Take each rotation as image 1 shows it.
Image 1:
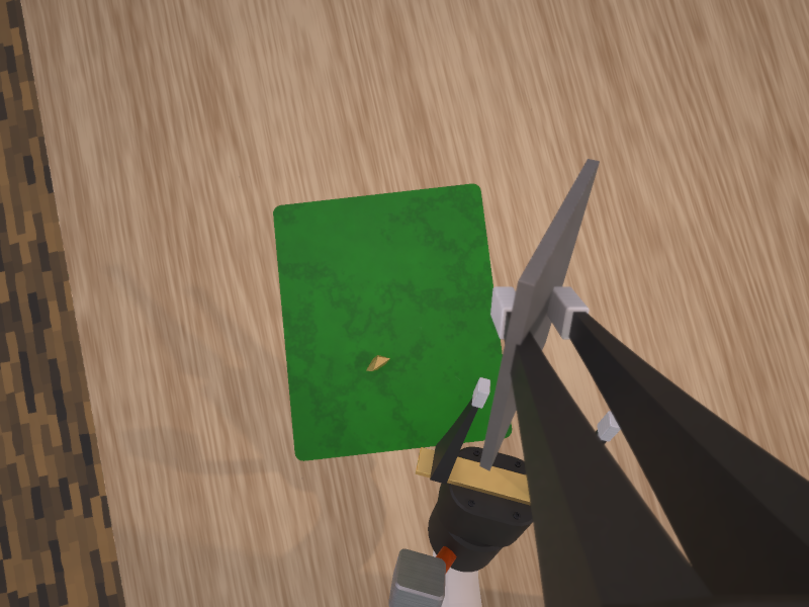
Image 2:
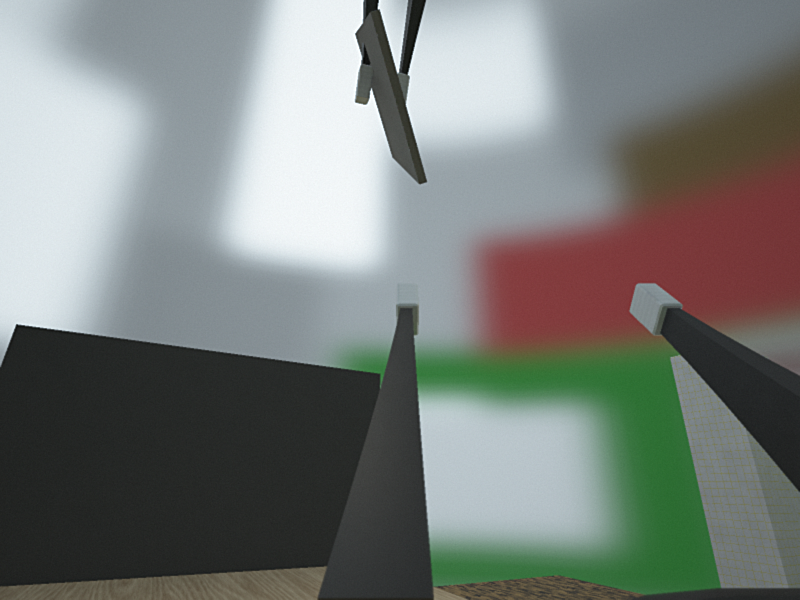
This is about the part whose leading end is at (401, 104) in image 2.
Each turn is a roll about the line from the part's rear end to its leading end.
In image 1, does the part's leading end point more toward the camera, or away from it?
Away

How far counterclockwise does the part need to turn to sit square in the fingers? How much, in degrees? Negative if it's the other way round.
+29
